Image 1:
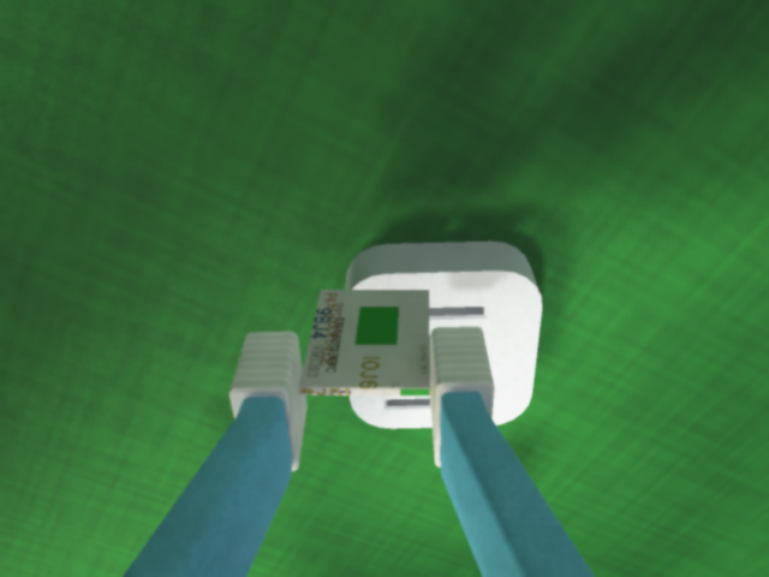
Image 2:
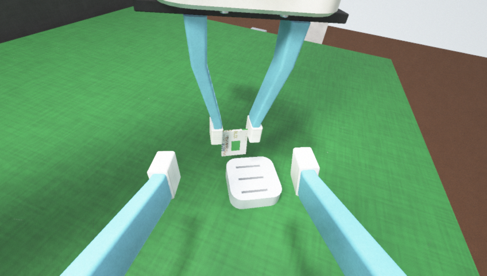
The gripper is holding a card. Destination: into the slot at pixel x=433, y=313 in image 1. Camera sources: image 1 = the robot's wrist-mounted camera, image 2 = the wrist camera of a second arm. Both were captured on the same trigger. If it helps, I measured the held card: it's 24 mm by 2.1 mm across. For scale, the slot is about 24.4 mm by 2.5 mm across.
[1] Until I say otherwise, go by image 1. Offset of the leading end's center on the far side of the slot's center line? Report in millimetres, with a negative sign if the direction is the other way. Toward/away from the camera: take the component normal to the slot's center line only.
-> -11
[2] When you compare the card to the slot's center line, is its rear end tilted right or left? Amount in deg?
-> Left, 3°
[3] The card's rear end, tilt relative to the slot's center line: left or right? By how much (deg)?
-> Left, 3°
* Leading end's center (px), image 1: [375, 293]
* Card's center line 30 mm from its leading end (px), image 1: [365, 384]
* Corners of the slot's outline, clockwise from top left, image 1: [382, 310], [485, 307], [484, 316], [382, 319]
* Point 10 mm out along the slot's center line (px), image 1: [436, 338]
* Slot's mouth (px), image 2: [248, 166]
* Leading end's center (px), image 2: [233, 154]
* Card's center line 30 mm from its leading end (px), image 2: [234, 131]
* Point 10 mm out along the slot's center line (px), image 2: [249, 159]
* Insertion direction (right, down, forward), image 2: [-0.10, 0.74, 0.66]
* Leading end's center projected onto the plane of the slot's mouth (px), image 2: [233, 159]
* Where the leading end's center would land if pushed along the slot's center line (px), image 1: [375, 277]
